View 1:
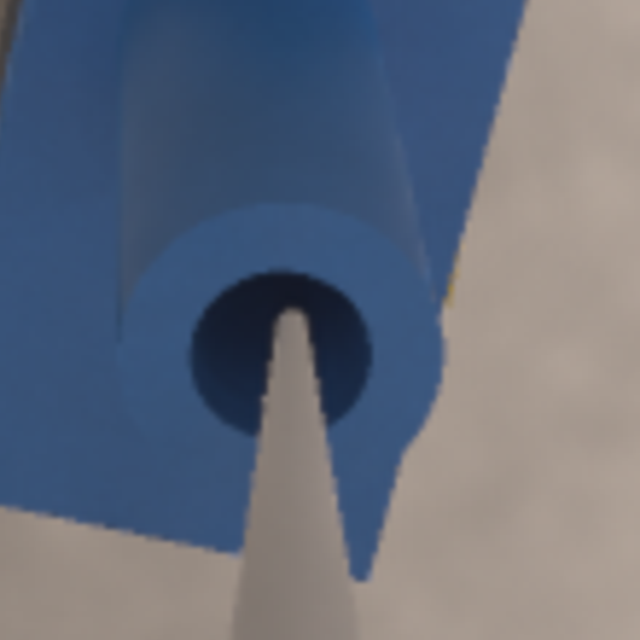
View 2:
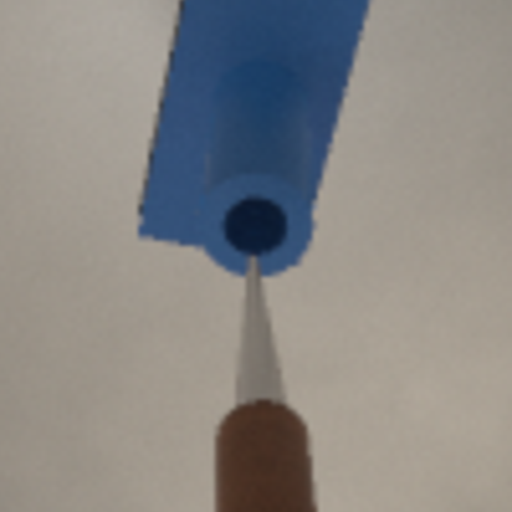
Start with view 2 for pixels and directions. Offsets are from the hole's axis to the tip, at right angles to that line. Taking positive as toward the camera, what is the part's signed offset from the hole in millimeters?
-3.9 mm
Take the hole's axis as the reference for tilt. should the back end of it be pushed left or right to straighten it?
left
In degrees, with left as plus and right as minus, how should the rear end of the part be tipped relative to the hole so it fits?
+2.2°
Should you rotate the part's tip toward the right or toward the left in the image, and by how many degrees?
Toward the right, 2.2°
